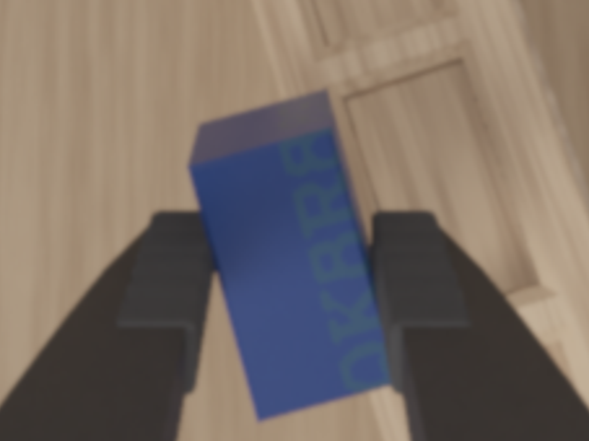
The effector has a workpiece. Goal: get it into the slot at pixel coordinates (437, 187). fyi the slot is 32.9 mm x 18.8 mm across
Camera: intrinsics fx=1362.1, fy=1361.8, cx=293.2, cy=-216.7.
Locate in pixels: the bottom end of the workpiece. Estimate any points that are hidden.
(294, 218)
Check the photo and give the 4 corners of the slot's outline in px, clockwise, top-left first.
(339, 95), (461, 54), (541, 284), (411, 326)
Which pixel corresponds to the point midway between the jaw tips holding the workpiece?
(293, 238)
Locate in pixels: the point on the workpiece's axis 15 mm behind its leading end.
(294, 255)
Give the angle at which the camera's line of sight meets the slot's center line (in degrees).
2.8
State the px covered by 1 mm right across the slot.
7.1
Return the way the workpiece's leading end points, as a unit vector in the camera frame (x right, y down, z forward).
[0.00, 0.00, 1.00]
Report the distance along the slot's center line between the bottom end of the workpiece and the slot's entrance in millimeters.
Can't tell exactly from nearly end-on: roughly 0 to 16 mm. A look from the side would settle it.
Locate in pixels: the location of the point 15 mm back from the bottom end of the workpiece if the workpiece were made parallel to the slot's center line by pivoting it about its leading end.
(277, 218)
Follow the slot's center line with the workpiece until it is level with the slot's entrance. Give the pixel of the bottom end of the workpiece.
(303, 218)
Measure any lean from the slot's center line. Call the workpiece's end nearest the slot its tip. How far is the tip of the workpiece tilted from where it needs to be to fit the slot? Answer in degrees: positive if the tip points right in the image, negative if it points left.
-7.9°
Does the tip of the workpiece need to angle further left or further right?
Further right
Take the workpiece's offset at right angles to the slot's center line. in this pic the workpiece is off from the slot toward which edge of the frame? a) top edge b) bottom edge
b
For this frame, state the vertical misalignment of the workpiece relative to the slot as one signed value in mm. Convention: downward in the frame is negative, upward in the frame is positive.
-4.2 mm
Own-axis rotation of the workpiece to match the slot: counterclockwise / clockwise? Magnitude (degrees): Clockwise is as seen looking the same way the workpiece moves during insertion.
3.1° counterclockwise
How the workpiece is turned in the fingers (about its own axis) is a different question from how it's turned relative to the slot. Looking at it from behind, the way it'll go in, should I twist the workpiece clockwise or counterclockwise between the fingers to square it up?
clockwise
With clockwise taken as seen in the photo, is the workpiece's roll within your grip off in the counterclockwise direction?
Yes
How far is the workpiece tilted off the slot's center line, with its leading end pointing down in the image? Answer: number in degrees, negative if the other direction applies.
-17.7
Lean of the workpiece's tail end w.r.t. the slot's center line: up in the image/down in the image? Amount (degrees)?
17.7° down
